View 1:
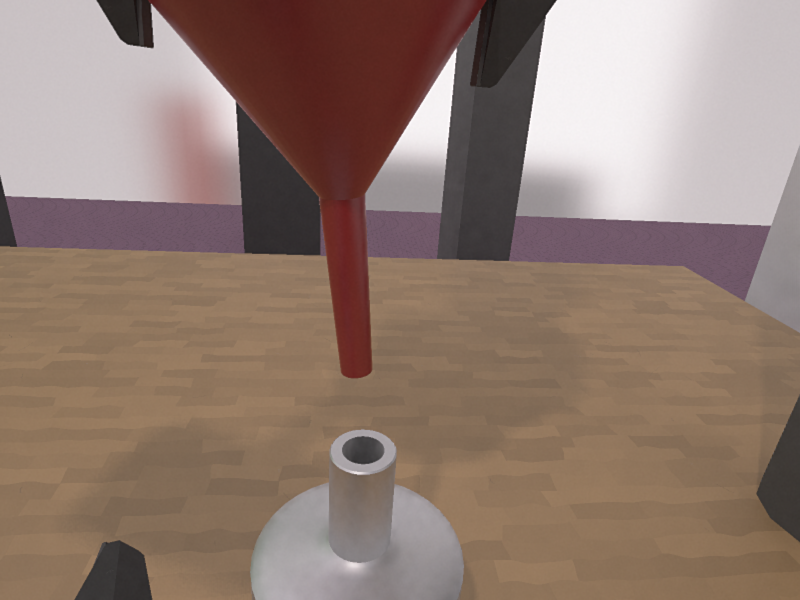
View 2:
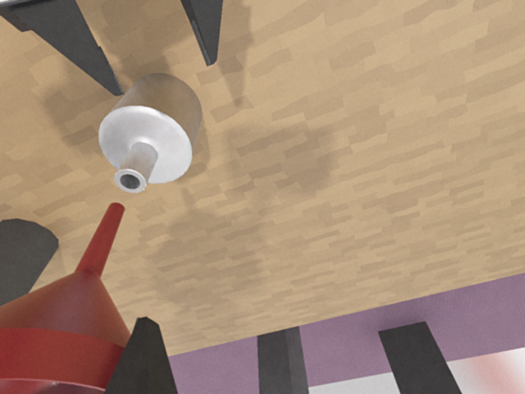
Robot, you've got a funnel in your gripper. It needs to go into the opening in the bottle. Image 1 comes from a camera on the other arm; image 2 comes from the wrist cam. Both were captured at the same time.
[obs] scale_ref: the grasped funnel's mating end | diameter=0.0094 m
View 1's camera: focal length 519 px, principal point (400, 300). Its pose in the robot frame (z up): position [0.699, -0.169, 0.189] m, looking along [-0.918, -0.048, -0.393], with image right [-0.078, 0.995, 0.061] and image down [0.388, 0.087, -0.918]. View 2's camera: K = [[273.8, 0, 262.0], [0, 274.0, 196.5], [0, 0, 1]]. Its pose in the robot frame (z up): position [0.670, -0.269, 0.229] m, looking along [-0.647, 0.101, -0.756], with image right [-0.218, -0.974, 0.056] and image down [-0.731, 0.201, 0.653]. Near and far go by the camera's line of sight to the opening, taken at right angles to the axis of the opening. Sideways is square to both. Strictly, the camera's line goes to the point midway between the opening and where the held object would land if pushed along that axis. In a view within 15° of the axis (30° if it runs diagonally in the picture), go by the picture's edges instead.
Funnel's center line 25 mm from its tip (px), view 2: (100, 245)
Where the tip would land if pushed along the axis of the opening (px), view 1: (353, 453)
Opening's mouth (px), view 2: (130, 181)
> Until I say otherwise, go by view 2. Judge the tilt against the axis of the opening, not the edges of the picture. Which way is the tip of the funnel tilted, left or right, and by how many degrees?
Left, 2 degrees
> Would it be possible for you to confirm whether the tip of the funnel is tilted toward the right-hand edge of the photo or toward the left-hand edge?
It is tilted toward the left-hand edge.
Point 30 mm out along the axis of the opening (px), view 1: (367, 347)
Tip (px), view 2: (116, 208)
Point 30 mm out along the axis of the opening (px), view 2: (111, 219)
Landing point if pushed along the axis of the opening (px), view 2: (131, 178)
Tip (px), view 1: (356, 369)
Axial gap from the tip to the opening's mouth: 24.7 mm
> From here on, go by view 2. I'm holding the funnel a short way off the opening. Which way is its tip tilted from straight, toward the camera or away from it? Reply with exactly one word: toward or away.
away
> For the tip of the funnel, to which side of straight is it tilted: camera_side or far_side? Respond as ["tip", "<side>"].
["tip", "far_side"]
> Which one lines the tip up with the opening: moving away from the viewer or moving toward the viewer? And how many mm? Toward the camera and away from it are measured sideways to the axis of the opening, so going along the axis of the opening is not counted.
2.8 mm away
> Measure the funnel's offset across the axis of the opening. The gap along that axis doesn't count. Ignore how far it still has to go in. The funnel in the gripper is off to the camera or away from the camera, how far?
To the camera, 2.8 mm.
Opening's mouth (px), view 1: (363, 449)
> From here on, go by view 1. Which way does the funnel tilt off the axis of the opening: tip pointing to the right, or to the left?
Right
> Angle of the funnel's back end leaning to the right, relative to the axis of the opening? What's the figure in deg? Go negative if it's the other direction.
-6
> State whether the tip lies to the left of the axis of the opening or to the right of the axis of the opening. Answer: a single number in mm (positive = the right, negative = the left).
-2.4
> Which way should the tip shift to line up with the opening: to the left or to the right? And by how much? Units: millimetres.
2.4 mm right
